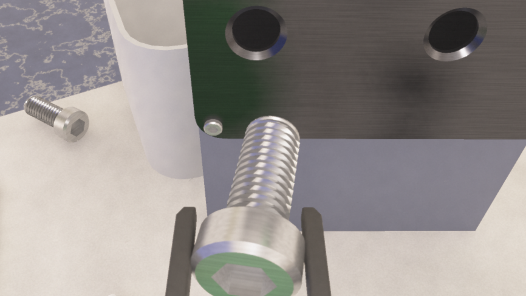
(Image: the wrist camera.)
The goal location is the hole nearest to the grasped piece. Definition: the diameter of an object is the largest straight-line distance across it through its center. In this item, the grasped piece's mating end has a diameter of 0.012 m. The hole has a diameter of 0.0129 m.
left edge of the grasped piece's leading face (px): (246, 134)
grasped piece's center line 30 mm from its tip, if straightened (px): (279, 258)
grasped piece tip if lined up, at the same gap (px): (258, 129)
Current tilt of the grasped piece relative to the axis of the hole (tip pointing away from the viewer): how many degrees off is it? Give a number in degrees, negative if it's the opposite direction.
2.5
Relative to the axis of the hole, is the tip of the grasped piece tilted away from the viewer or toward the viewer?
away
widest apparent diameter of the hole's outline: 49 px
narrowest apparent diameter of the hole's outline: 43 px
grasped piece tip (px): (272, 136)
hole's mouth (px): (256, 34)
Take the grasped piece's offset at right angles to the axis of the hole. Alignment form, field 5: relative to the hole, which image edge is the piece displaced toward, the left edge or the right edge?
Right edge
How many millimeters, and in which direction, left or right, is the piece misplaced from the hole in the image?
3.0 mm, right
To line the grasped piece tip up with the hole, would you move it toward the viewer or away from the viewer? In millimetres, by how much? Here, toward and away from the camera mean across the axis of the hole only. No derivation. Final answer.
toward, 2.0 mm
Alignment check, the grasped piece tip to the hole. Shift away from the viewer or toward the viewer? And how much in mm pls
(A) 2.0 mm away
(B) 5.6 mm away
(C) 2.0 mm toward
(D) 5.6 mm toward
C
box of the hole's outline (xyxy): [231, 12, 280, 54]
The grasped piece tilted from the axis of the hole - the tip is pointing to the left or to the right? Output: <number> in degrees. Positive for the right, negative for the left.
9.6
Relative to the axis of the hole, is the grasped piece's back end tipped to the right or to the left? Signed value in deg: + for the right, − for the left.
-9.6
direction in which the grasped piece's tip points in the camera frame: [0.15, -0.69, 0.70]
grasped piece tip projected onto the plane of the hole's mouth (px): (267, 40)
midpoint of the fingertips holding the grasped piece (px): (249, 212)
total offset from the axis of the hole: 3.6 mm
